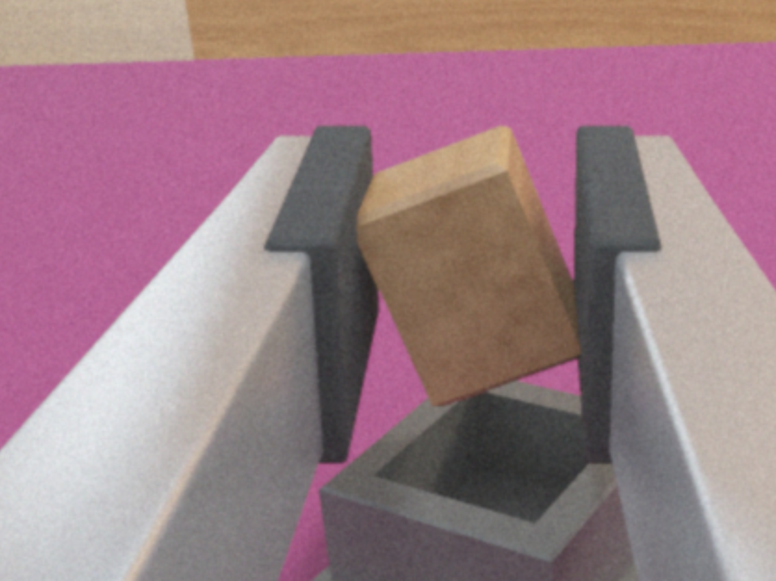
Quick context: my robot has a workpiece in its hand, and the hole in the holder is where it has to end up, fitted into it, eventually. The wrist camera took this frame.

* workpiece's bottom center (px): (511, 353)
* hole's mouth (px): (500, 449)
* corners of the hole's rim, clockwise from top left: (372, 475), (472, 388), (624, 425), (535, 523)
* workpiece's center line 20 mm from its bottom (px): (442, 193)
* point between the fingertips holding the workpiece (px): (475, 222)
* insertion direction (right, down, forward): [0.07, 0.93, 0.37]
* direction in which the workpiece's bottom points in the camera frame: [0.37, 0.89, 0.27]
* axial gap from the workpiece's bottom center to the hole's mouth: 10.5 mm
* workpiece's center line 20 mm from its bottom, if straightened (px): (498, 185)
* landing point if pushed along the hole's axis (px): (518, 434)

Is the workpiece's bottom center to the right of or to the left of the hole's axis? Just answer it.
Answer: right

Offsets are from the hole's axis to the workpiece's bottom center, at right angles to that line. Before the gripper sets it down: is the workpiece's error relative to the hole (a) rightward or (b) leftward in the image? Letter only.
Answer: a

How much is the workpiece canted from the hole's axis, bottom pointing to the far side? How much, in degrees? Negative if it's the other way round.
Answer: -5

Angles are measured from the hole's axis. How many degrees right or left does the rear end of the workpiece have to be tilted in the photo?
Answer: 17° right.

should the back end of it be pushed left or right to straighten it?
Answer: right

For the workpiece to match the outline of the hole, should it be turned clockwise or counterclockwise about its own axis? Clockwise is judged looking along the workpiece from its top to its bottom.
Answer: clockwise

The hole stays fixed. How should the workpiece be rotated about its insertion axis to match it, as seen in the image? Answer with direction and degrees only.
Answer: clockwise 30 degrees

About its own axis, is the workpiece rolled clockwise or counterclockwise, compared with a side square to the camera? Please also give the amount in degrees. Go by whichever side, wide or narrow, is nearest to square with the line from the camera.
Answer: clockwise, 11°

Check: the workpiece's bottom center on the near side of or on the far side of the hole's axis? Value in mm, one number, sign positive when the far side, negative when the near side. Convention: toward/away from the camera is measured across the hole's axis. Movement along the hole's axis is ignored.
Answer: +2.8

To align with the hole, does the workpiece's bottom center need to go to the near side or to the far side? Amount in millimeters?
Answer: near side, 2.8 mm
